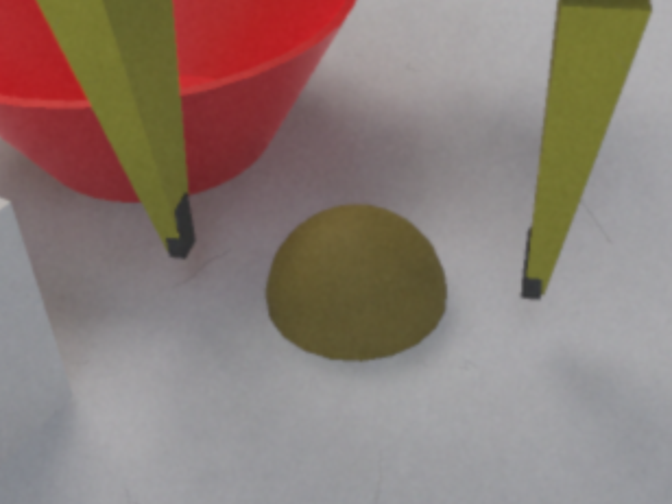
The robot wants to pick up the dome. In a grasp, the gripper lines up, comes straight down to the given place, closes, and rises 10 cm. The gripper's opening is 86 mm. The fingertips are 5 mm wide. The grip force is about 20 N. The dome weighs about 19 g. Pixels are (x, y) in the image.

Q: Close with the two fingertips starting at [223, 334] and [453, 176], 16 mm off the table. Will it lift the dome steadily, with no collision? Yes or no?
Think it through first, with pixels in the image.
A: Way in: clear.
The fingers overlap it by 8 mm from their tips.
They meet a corner or a slope.
That's too steep for friction to hold.
Answer: No
